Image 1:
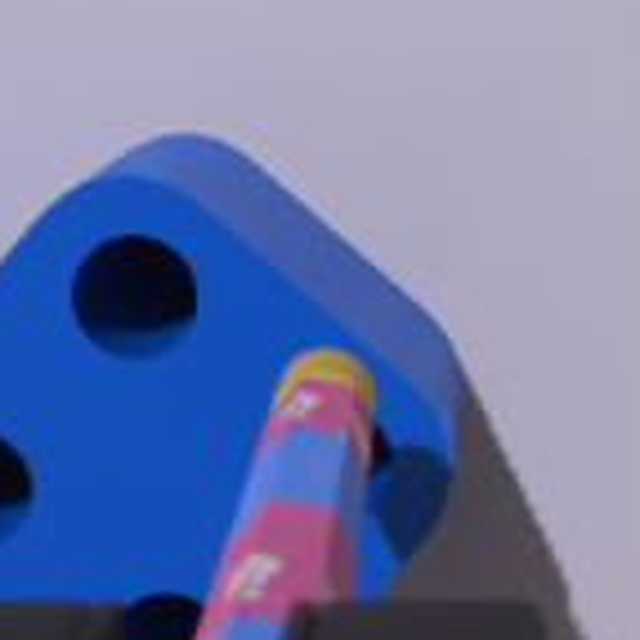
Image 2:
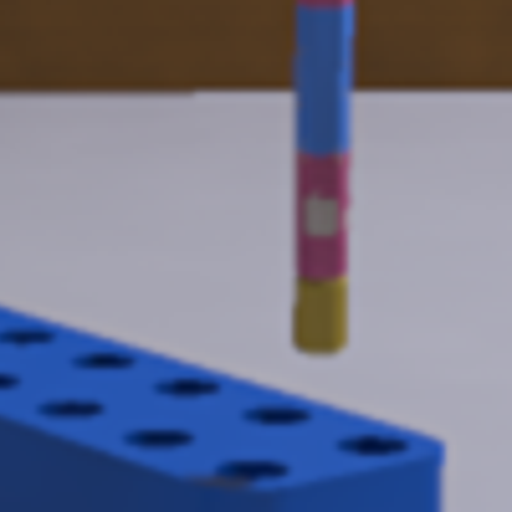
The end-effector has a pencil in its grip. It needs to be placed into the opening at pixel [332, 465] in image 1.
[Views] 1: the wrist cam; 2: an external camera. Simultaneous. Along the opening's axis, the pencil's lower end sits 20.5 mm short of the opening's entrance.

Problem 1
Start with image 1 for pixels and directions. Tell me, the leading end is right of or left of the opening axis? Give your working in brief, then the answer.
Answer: Leading end at (327, 395), opening at (332, 465)
Gap along the axis ≈ 20.5 mm
Pushed straight in, it lands at (343, 352)
Its miss has a component of 12.3 px right
Scale that way ≈ 10.23 px/mm
Offset = 12.3 / 10.23 = 1.2 mm
Answer: Right

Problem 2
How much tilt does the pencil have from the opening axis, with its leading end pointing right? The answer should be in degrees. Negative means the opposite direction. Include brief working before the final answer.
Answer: Leading end at (327, 395)
50 mm back along its center line: (295, 538)
If it were straight, that would be at (273, 544)
The difference has a component of 22.2 px right
At about 14.62 px/mm, that's 22.2 / 14.62 = 1.5 mm
Its back end leans asin(1.5 / 50) = 2° that way, so its leading end points left
Answer: -2

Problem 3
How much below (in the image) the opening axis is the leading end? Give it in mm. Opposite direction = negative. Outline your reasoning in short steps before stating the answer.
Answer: Leading end at (327, 395), opening at (332, 465)
Gap along the axis ≈ 20.5 mm
Pushed straight in, it lands at (343, 352)
Its miss has a component of 112.4 px up in the image
Scale that way ≈ 10.07 px/mm
Offset = 112.4 / 10.07 = 11.2 mm
Answer: -11.2

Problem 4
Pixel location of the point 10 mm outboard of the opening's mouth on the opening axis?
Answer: (324, 489)

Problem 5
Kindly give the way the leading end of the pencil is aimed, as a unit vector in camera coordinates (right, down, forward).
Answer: [-0.05, -0.16, 0.99]

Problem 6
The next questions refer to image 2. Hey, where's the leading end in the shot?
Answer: (320, 350)

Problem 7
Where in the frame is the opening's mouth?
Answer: (251, 470)

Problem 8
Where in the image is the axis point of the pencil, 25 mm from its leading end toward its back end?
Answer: (322, 195)

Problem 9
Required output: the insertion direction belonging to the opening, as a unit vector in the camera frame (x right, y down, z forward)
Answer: [0.01, 0.97, 0.24]

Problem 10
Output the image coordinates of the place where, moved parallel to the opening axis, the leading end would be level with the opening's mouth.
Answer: (319, 475)

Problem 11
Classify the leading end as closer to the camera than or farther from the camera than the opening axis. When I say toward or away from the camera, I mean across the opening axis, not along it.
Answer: Closer

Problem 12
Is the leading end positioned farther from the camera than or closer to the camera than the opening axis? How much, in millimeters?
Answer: 3.1 mm closer

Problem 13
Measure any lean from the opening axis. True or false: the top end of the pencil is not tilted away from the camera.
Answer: True

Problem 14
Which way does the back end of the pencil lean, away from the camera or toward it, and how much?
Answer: Toward the camera, 2 degrees.
